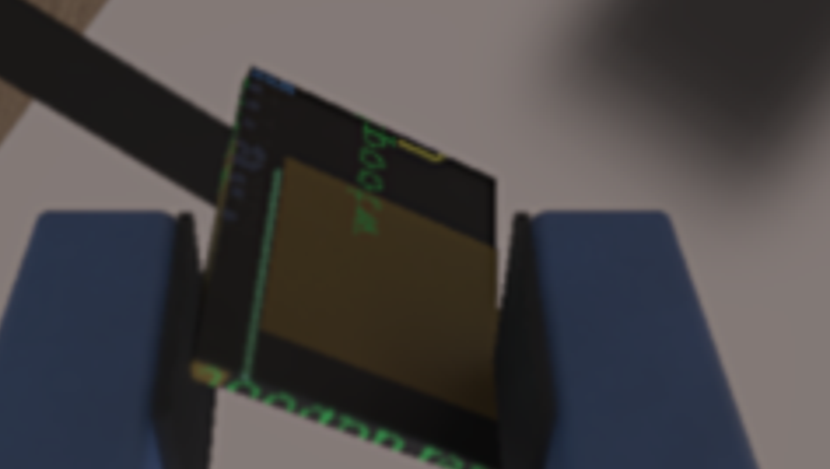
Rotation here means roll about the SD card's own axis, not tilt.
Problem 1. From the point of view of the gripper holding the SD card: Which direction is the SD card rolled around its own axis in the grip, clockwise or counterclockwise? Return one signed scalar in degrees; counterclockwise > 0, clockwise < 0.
-28
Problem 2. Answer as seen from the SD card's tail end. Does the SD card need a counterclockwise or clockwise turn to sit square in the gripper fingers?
Counterclockwise
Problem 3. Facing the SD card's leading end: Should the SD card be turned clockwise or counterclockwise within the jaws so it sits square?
Clockwise
